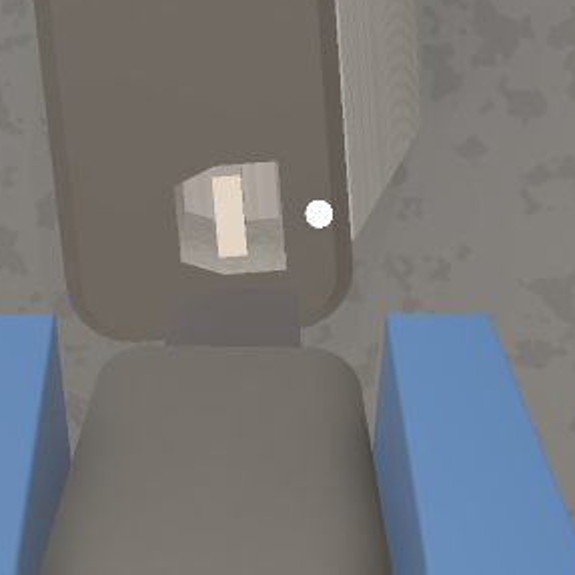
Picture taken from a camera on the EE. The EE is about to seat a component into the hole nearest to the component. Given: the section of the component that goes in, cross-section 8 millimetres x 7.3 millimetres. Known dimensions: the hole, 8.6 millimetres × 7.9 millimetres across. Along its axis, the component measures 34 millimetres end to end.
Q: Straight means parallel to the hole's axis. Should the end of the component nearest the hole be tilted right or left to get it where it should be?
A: left
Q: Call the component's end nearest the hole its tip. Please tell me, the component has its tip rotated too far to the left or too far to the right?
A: Too far to the right.
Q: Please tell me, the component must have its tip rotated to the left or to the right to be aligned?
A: To the left.
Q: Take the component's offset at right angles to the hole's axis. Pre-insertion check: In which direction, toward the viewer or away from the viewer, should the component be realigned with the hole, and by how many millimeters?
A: Toward the viewer, 1 mm
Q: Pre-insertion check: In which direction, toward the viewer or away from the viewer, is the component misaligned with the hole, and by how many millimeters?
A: Away from the viewer, 1 mm
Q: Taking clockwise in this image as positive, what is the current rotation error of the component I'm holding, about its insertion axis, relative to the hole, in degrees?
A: +5°
